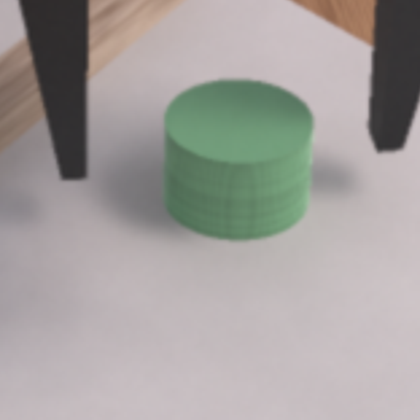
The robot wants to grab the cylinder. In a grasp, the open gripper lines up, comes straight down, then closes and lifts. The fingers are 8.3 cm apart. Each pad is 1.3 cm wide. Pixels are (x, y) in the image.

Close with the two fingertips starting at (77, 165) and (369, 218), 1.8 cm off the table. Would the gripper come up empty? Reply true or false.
true
